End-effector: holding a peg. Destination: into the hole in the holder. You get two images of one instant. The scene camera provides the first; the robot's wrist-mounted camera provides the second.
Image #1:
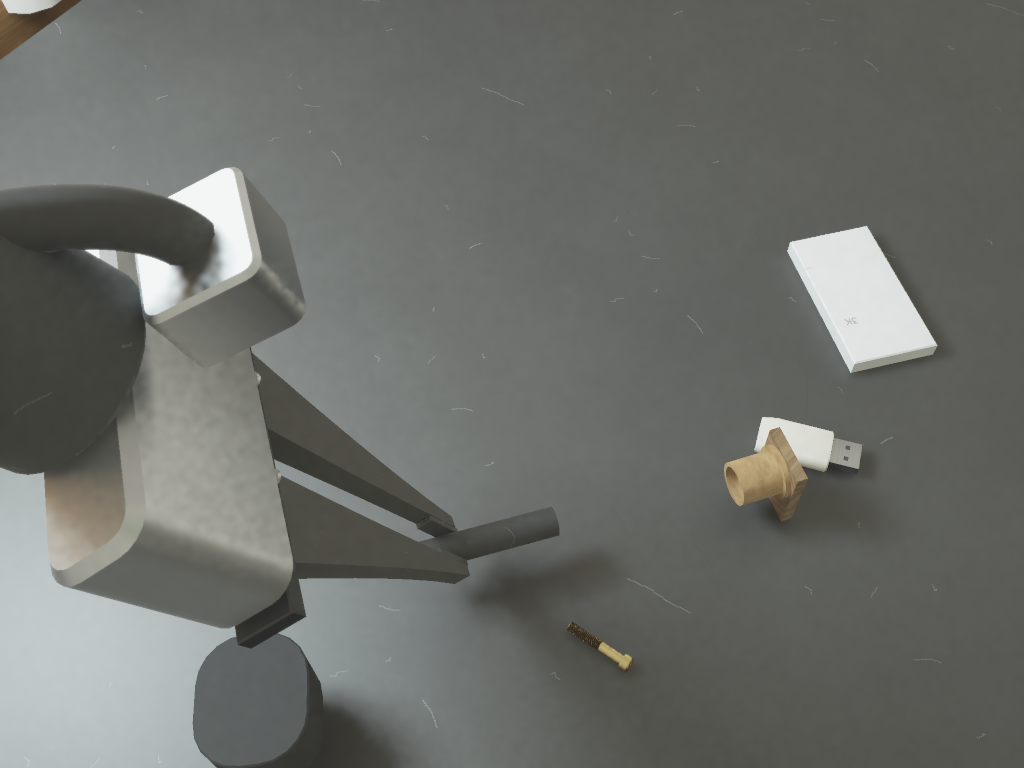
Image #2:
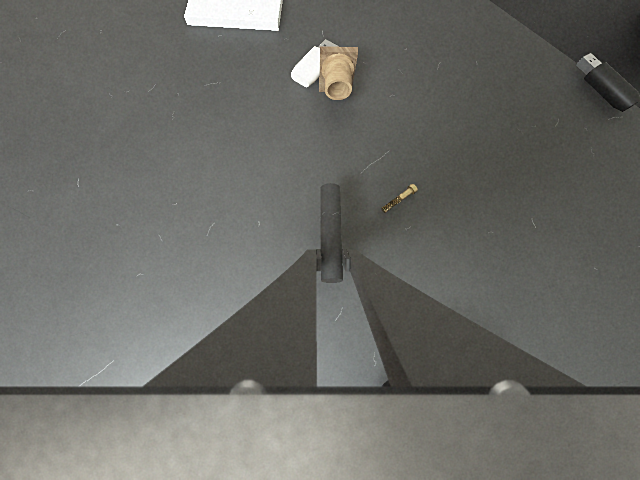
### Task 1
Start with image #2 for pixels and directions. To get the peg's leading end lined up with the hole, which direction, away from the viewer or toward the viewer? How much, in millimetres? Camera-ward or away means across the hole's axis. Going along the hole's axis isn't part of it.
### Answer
1 mm away
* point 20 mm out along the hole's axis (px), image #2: [339, 116]
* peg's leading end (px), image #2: [330, 188]
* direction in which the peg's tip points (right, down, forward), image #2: [0.00, -0.93, 0.36]
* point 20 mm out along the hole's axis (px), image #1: [685, 498]
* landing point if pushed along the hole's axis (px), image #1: [726, 469]
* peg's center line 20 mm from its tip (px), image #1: [504, 534]
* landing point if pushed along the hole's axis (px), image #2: [328, 89]
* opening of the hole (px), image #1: [733, 484]
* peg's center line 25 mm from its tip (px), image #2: [331, 229]
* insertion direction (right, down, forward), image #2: [0.00, -0.95, 0.30]
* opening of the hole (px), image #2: [338, 90]

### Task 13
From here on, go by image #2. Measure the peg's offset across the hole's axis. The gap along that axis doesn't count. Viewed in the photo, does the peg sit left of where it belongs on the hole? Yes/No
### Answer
Yes

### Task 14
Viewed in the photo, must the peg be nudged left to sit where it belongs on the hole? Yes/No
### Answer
No
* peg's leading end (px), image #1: [554, 521]

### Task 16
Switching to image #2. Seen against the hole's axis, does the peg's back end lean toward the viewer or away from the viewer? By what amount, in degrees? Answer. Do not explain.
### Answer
3 degrees toward

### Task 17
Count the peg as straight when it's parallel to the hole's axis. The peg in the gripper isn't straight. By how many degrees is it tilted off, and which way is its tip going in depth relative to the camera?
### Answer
3°, tip away from the camera
